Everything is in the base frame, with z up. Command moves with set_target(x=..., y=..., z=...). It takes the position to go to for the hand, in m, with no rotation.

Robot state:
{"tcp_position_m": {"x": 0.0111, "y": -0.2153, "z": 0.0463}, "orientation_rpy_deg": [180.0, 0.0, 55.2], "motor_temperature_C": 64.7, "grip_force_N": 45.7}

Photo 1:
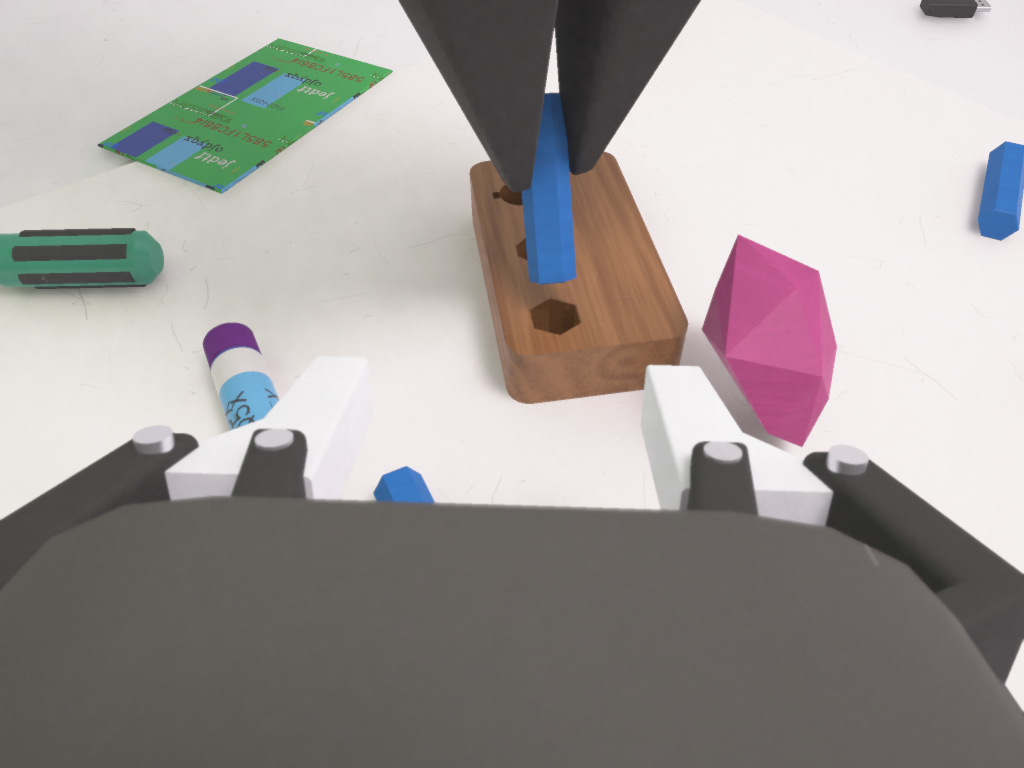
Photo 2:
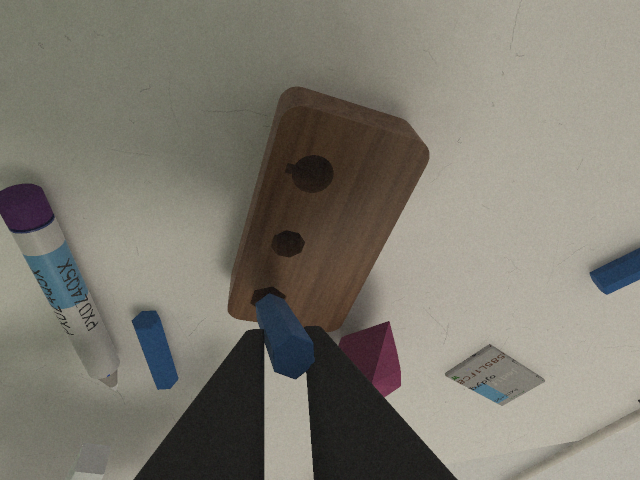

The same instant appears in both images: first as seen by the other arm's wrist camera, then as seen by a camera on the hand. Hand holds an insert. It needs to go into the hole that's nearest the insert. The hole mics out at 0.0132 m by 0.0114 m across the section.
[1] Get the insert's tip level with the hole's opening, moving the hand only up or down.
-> set_target(x=0.0111, y=-0.2153, z=0.0383)
